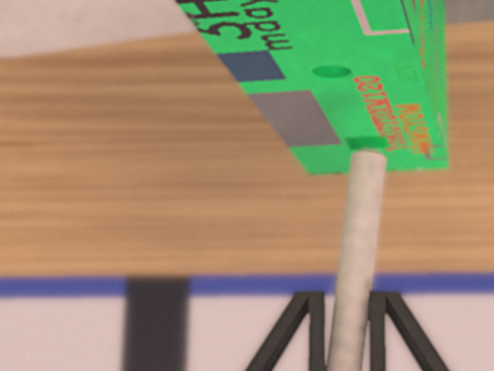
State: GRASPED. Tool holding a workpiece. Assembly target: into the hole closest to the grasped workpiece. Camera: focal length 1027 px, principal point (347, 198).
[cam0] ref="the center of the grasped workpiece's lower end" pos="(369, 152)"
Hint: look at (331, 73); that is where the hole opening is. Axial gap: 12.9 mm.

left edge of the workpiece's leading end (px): (357, 150)
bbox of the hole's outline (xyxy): [312, 66, 351, 80]
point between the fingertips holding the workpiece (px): (347, 298)
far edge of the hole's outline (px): (332, 80)
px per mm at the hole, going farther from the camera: 2.9
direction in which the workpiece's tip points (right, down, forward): [0.12, -0.96, 0.25]
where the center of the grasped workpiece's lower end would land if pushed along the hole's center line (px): (369, 51)
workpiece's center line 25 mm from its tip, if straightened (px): (370, 362)
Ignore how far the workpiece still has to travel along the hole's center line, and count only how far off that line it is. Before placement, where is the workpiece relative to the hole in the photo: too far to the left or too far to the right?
It's too far to the right.
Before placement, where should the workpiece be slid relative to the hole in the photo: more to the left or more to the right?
It should be slid more to the left.
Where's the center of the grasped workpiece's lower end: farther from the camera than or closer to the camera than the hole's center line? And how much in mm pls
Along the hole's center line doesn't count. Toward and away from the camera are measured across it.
closer, 7.2 mm
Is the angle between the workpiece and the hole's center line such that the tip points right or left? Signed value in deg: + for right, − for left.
7
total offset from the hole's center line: 8.6 mm
